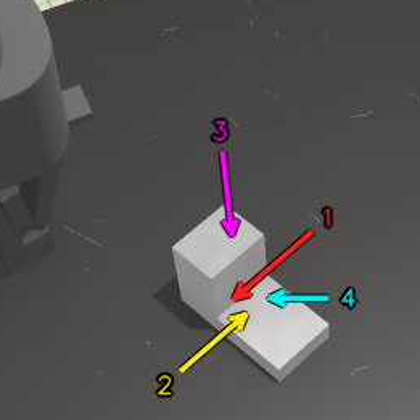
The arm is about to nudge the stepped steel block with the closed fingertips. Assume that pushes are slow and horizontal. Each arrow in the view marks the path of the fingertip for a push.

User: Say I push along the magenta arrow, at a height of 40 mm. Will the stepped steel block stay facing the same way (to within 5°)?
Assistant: Yes.
